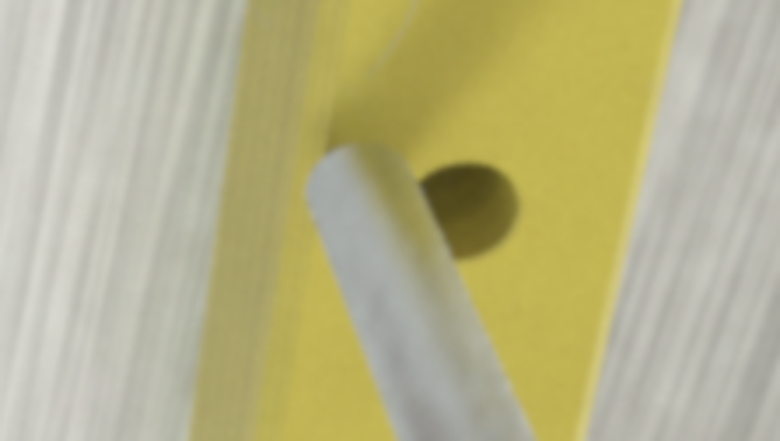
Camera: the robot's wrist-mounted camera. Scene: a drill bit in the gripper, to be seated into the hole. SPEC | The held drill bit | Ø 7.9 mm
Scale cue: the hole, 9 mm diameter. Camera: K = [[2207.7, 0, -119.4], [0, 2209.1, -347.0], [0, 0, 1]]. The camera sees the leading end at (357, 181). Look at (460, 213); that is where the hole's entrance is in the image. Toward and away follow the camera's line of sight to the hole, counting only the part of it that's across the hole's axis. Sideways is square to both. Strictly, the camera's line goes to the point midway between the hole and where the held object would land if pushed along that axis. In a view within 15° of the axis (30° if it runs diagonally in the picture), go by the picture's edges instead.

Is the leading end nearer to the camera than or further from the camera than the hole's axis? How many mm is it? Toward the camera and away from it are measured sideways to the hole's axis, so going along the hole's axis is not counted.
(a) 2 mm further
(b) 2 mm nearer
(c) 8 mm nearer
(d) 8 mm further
c
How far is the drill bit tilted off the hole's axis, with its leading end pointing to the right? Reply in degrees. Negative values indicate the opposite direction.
0
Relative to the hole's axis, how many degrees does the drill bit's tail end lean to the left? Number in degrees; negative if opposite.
0
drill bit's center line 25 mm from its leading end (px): (458, 424)
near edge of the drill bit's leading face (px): (342, 149)
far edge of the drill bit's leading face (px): (371, 213)
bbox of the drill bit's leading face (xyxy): [314, 145, 399, 216]
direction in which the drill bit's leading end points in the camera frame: [-0.06, -0.39, 0.92]
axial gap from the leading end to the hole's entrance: 2 mm
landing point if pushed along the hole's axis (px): (348, 161)
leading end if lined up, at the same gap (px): (470, 234)
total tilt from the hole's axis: 0 deg
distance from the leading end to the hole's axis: 10 mm
